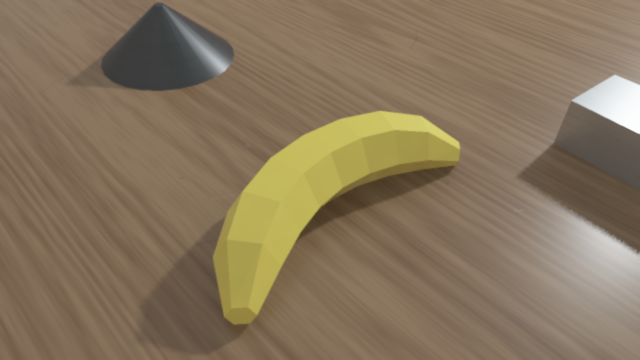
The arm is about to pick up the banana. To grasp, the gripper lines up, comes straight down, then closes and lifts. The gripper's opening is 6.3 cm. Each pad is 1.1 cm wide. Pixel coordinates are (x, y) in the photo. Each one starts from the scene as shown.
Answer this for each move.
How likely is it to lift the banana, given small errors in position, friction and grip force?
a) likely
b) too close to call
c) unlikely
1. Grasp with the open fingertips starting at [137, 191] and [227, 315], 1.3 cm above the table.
c
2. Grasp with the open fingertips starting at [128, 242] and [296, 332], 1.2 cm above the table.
c
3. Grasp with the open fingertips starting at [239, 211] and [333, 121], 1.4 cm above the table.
c
